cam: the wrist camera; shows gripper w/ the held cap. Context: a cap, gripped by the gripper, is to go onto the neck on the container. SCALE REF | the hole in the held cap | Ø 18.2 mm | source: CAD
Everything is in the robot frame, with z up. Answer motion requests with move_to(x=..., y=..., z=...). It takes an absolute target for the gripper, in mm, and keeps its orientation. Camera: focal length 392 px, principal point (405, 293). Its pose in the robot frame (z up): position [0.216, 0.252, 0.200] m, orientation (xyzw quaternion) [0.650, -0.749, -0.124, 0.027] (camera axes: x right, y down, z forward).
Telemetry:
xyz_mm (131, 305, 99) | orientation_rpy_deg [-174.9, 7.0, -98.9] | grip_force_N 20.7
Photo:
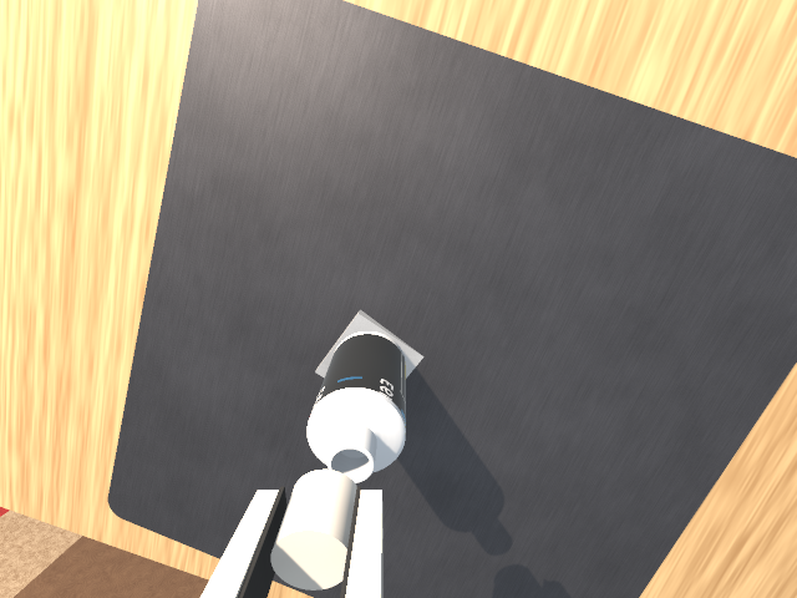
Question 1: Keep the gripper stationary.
move_to(x=131, y=305, z=99)
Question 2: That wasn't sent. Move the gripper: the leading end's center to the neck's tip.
move_to(x=131, y=301, z=84)
